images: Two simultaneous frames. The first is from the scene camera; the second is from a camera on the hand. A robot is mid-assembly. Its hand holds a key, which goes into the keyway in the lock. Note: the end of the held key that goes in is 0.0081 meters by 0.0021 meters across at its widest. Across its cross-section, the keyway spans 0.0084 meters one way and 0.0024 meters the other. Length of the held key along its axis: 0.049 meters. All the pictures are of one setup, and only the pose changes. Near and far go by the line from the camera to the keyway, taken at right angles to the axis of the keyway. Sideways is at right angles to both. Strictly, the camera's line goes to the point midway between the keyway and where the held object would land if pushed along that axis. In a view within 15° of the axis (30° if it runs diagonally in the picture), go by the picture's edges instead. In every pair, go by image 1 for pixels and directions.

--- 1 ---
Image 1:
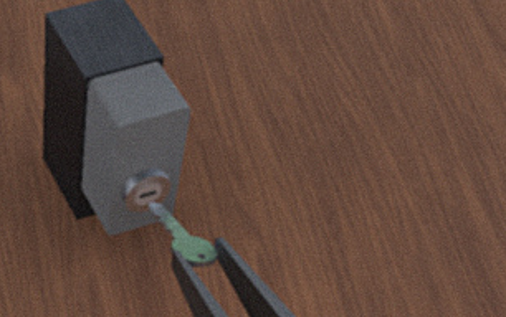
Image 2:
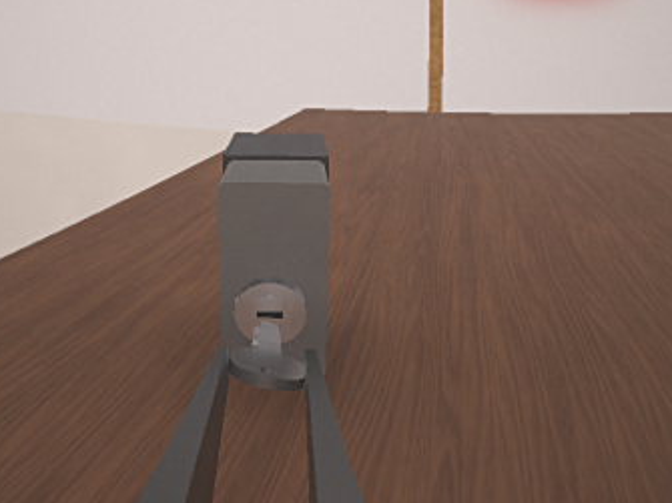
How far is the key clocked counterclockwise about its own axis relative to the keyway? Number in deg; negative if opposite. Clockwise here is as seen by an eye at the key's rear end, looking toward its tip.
-14
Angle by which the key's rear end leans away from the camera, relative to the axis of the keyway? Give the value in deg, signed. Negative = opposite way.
-9
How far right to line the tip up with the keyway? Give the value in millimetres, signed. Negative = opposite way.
1.3
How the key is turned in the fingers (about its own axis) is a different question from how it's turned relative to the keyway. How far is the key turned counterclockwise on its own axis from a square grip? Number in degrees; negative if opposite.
-13
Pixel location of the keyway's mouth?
(148, 194)

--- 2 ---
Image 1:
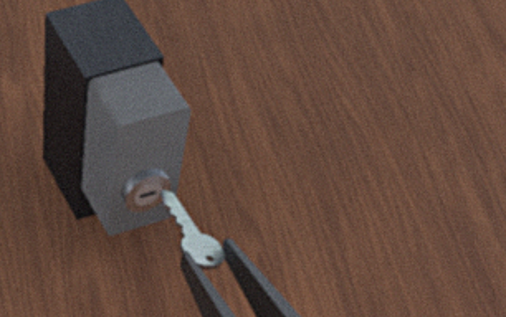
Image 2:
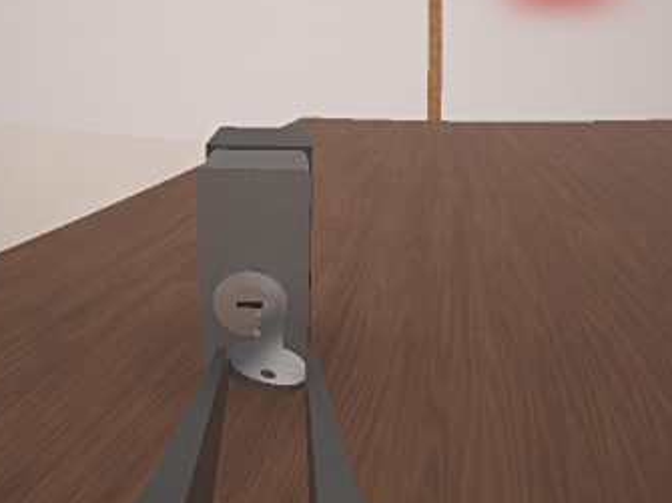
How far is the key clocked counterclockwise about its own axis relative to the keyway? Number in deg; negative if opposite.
-15
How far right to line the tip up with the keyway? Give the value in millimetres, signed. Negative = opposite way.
-6.3
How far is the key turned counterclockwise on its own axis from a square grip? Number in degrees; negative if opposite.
-15
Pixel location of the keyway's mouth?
(148, 194)

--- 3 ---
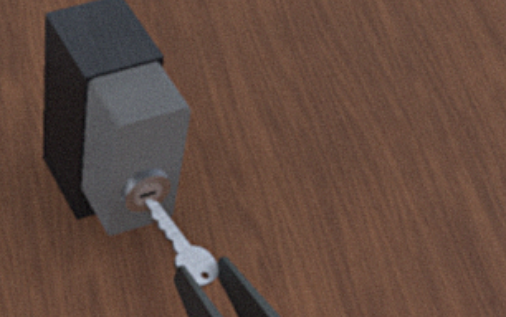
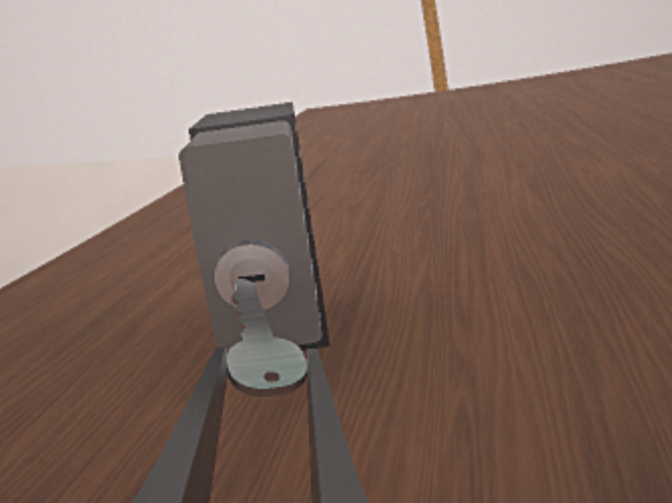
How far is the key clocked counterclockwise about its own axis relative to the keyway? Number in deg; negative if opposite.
-9
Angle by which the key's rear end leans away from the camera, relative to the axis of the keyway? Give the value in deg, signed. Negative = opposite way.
18
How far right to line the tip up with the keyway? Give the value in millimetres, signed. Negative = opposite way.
2.4
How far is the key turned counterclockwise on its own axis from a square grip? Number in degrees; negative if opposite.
-1
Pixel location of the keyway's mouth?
(148, 194)

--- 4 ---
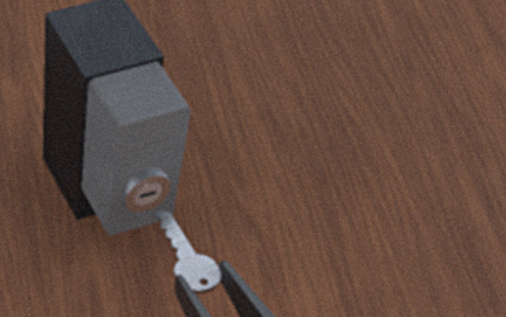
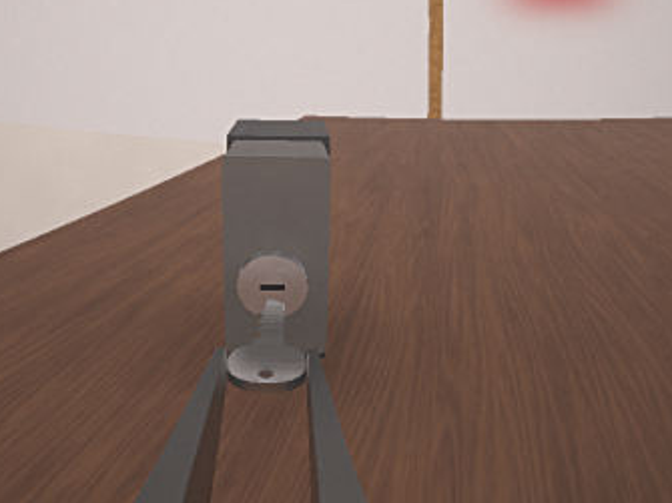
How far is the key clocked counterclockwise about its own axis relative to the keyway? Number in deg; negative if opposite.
0
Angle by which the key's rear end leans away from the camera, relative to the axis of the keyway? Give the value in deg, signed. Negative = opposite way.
0
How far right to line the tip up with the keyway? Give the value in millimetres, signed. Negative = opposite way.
0.0
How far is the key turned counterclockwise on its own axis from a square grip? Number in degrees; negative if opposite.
0
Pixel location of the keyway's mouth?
(148, 194)

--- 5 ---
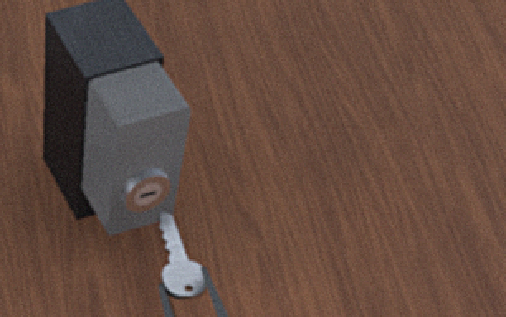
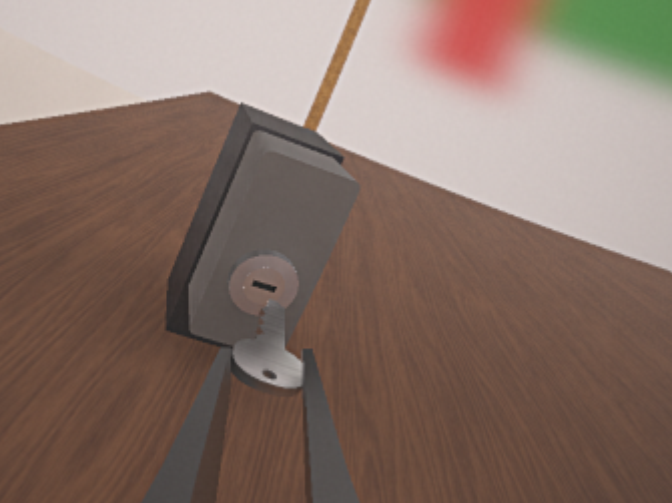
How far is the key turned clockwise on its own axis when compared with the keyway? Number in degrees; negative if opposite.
0
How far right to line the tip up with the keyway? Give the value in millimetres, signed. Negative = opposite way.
-0.6
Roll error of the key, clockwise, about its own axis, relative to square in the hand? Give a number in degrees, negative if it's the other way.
23
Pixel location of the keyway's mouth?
(148, 194)
